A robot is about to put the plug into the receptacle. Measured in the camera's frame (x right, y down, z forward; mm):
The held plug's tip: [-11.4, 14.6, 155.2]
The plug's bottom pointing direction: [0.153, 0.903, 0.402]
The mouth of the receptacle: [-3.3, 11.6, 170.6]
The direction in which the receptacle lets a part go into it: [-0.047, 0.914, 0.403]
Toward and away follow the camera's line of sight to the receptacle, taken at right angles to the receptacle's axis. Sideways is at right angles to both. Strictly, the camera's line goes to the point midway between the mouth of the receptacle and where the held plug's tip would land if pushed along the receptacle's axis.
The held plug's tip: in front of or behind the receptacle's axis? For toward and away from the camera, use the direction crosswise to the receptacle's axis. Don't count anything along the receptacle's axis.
In front
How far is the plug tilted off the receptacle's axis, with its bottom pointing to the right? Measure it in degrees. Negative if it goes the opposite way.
11
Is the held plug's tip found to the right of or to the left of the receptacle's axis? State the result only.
Left
